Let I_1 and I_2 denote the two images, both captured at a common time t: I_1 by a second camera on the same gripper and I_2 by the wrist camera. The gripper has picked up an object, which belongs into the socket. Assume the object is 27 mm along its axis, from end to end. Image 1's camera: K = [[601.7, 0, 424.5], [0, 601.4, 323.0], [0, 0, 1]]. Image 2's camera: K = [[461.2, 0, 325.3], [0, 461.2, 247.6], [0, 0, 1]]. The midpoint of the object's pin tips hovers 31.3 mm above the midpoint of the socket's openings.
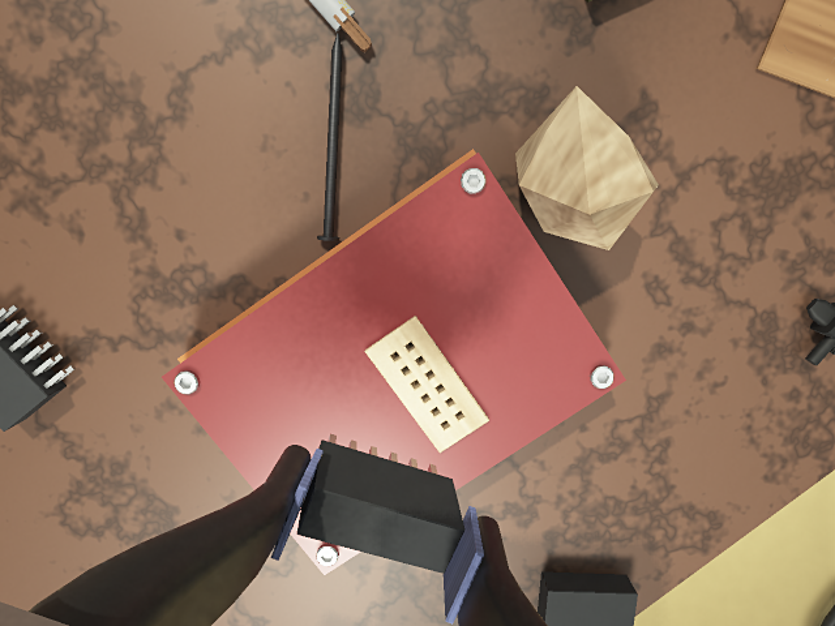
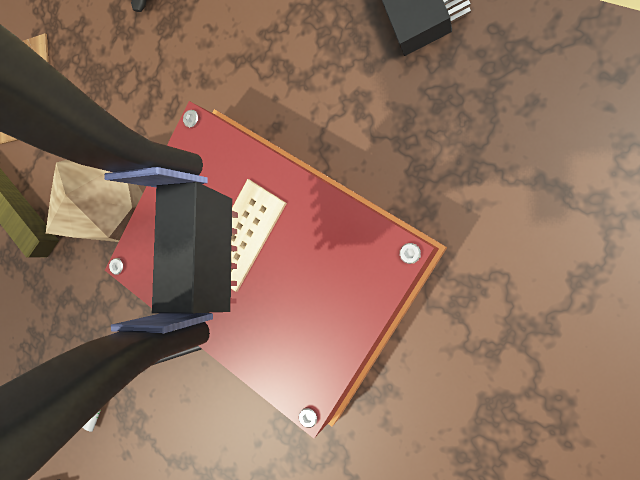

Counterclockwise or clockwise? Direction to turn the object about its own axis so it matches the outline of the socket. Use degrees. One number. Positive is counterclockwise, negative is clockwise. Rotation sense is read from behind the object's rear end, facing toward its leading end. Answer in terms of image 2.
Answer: -34.1

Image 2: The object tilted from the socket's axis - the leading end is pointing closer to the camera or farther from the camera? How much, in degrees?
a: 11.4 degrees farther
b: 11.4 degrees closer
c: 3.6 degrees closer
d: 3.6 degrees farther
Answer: d

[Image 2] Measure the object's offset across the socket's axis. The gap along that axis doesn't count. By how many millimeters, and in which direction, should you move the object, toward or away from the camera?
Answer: 13.3 mm away from the camera

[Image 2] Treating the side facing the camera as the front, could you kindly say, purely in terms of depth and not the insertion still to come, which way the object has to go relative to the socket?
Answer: Toward the back

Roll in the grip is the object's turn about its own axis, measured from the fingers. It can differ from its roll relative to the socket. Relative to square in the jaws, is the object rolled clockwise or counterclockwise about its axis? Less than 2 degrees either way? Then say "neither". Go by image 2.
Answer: neither

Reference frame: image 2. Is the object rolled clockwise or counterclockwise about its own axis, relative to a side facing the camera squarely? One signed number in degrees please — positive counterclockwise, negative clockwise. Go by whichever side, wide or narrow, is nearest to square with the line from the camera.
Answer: 12.5

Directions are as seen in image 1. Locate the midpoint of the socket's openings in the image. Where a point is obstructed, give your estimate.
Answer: (428, 386)

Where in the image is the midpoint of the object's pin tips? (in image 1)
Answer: (379, 461)

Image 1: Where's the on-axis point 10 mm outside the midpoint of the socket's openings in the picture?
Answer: (429, 398)

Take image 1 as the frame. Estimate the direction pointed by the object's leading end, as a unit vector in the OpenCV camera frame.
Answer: [-0.09, -0.30, 0.95]

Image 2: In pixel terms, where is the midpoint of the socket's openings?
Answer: (240, 235)

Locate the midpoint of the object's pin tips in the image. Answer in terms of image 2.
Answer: (227, 258)

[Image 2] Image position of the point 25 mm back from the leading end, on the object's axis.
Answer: (179, 248)

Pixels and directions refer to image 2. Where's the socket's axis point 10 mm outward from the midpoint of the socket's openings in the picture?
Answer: (226, 234)

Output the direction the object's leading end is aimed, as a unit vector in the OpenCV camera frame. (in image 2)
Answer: [0.26, 0.12, 0.96]

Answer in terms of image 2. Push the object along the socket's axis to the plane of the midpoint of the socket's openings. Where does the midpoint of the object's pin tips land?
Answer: (272, 257)

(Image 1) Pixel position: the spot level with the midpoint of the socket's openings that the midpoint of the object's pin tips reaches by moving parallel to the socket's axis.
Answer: (384, 415)

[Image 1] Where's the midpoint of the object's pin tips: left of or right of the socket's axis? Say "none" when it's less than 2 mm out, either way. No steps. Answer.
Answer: Left
